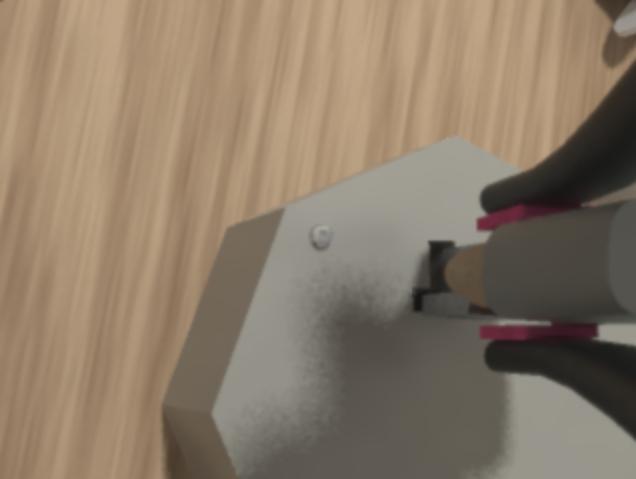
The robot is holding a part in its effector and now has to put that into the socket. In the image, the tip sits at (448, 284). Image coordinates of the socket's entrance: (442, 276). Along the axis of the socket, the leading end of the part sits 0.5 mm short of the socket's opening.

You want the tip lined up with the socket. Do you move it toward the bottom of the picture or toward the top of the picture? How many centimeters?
up, 0.16 cm
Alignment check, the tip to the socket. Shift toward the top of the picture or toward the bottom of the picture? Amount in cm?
up, 0.16 cm
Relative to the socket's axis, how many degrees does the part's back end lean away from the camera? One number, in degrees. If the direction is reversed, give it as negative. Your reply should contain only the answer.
-3
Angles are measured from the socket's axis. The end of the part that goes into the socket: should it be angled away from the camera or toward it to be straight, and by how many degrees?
Toward the camera, 3°
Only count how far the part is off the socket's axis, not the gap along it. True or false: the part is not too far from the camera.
False
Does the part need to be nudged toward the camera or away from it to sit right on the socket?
Toward it
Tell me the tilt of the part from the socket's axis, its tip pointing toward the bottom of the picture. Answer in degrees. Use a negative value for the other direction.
0
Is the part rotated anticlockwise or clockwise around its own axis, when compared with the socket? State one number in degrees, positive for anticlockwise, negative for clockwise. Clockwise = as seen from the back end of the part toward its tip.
-5
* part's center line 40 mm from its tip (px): (594, 270)
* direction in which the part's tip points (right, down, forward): [-0.32, 0.04, 0.95]
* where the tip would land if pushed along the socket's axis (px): (447, 284)
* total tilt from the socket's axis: 3 degrees
